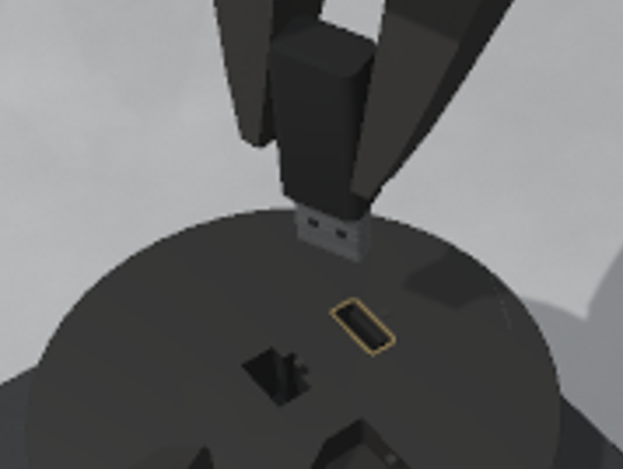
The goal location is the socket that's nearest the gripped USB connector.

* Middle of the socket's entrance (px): (363, 326)
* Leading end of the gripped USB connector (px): (334, 242)
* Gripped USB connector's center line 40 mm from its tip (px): (324, 51)
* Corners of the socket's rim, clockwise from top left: (332, 312), (353, 300), (393, 340), (372, 352)
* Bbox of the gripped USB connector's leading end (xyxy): [297, 222, 371, 264]
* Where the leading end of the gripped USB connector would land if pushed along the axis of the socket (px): (339, 339)

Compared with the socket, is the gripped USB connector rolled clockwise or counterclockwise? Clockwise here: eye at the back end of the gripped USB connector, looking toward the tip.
Counterclockwise

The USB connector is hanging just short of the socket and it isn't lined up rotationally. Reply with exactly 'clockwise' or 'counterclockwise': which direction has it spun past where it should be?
counterclockwise

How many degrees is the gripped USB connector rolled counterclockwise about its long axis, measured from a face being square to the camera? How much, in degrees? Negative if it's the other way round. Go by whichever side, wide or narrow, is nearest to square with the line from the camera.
-30.7

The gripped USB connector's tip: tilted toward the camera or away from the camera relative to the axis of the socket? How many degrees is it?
0.0 degrees

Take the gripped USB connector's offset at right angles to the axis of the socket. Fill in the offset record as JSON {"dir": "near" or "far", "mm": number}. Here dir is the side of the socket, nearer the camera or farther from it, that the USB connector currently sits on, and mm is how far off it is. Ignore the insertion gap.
{"dir": "near", "mm": 3.1}

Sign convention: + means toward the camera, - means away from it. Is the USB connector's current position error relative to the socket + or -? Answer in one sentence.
The error is +.
